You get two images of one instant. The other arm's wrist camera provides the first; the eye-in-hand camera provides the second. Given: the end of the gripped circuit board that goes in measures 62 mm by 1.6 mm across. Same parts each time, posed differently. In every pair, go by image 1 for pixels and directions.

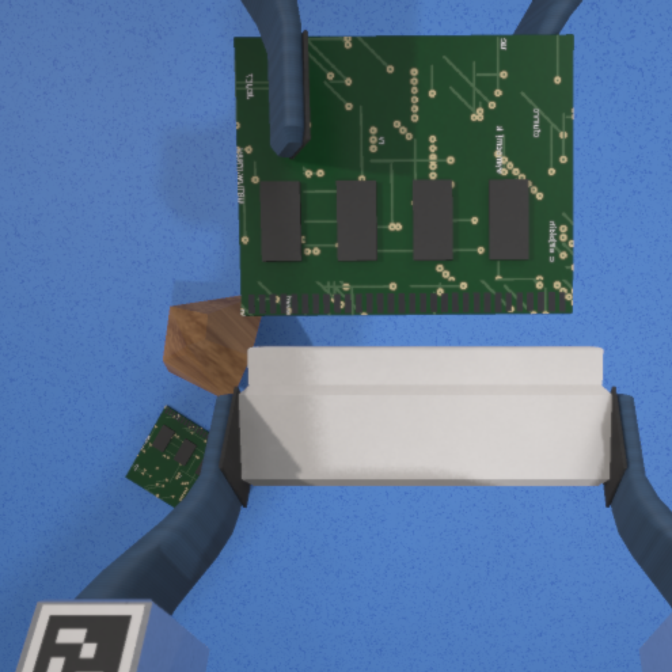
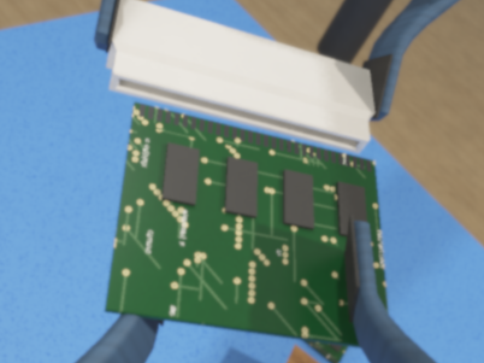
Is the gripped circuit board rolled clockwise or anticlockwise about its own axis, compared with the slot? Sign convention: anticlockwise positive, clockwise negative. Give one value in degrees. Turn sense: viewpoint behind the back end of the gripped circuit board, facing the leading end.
0
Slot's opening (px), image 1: (426, 347)

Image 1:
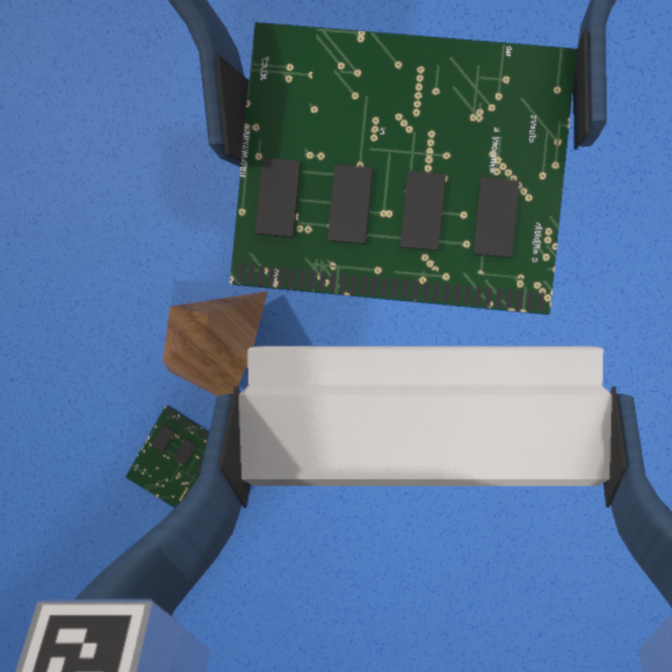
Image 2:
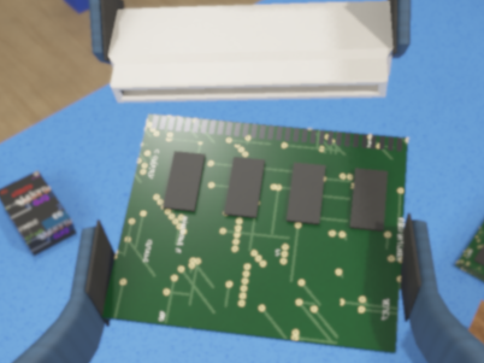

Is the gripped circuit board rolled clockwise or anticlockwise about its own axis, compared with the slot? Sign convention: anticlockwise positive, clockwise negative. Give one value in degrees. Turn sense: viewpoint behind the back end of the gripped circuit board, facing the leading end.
-2
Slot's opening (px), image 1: (426, 347)
